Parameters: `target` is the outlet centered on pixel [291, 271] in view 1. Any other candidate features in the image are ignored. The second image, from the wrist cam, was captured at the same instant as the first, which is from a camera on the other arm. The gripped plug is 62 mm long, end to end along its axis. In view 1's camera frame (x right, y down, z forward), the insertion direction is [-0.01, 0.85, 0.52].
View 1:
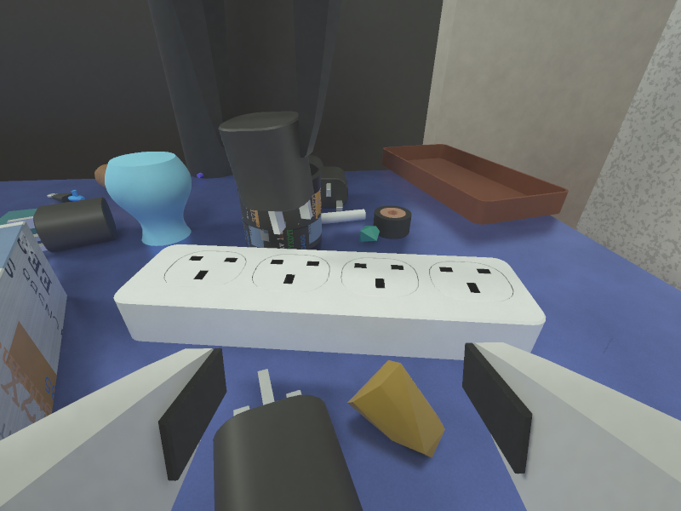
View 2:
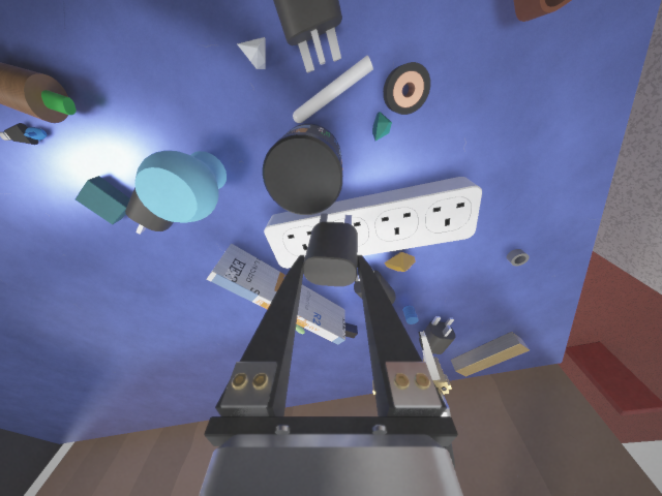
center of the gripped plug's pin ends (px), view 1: (285, 224)
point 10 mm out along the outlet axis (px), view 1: (290, 256)
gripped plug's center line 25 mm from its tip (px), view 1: (276, 187)
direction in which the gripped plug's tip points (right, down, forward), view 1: [0.10, 0.80, 0.60]
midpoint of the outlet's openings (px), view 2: (348, 233)
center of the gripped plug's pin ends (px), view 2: (336, 223)
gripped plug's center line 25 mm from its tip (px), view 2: (334, 241)
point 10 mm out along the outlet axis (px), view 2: (348, 238)
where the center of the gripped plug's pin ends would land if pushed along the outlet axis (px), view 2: (336, 215)
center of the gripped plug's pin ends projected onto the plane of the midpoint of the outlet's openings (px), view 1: (287, 249)
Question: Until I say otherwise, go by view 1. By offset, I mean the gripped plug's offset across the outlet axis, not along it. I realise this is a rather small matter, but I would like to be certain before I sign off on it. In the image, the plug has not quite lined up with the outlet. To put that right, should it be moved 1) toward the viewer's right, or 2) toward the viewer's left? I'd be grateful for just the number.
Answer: 1
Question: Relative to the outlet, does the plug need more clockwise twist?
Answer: No.
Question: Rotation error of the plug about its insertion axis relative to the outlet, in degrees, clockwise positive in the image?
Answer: +12.8
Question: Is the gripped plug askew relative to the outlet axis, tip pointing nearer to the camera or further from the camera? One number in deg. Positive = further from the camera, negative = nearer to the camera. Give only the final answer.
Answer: 4.4
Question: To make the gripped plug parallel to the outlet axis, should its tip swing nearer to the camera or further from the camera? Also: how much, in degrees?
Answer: 4.4 degrees nearer
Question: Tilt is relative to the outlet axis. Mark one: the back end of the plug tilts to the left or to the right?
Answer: left
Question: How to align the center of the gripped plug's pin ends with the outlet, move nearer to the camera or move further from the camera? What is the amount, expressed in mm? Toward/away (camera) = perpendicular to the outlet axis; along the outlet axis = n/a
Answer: 26 mm nearer
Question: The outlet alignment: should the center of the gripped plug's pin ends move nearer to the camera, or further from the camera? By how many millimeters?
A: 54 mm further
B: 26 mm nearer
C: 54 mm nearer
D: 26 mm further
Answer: B
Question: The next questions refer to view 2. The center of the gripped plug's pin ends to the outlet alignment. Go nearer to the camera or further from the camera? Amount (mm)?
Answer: 23 mm further
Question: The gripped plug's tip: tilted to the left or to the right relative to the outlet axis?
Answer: right
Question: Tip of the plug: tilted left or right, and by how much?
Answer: Right by 5.0°
